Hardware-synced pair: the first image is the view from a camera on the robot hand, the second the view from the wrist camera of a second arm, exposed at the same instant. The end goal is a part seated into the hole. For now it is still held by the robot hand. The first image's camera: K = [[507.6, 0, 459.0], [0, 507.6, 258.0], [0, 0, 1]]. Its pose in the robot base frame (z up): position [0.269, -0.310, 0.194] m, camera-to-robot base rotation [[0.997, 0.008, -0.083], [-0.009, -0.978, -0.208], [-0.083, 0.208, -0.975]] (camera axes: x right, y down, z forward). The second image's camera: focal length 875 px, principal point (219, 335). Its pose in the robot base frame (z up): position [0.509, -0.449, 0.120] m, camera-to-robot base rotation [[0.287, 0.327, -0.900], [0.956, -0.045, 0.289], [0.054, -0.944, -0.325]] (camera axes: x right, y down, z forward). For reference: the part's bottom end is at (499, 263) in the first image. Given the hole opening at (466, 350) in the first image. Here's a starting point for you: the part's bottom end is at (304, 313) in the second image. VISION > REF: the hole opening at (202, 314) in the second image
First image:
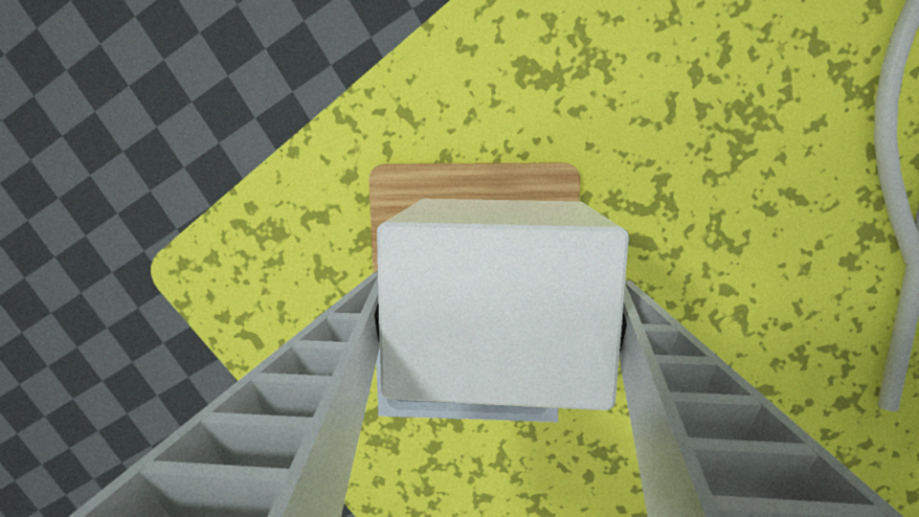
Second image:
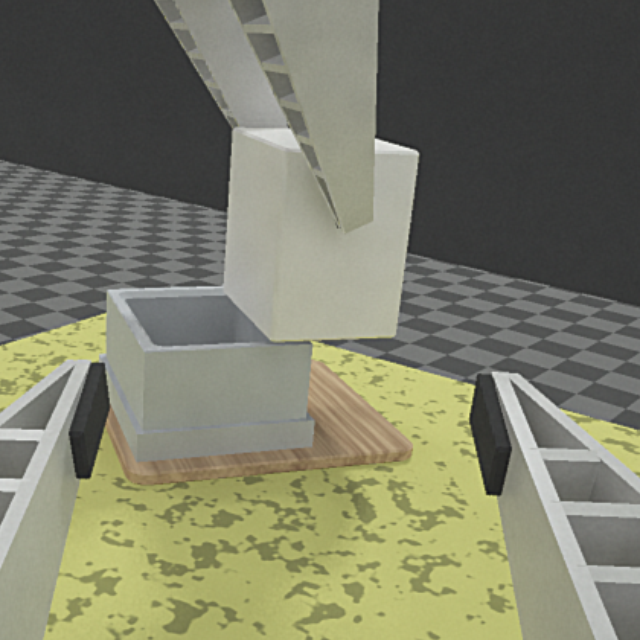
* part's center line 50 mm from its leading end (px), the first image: (498, 313)
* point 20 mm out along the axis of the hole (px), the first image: (461, 376)
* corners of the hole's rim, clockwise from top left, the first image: (387, 290), (546, 292), (543, 408), (391, 404)
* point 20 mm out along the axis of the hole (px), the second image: (205, 251)
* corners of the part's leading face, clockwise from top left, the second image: (224, 292), (330, 290), (394, 337), (272, 342)
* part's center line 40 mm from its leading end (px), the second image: (315, 185)
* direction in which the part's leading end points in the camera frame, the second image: [-0.06, 0.94, 0.32]
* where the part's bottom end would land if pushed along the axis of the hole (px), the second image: (303, 320)
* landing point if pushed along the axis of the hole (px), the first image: (499, 261)
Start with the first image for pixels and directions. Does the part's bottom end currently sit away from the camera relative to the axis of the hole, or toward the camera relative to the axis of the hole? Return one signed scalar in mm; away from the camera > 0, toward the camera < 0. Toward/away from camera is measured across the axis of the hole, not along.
-31.0
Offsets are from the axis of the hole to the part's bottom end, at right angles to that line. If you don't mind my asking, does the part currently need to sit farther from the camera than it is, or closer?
farther
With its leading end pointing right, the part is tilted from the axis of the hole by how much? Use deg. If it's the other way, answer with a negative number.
0
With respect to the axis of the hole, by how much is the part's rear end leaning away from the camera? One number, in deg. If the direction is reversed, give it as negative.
0
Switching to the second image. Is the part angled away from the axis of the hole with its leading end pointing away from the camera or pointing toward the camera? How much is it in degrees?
0°
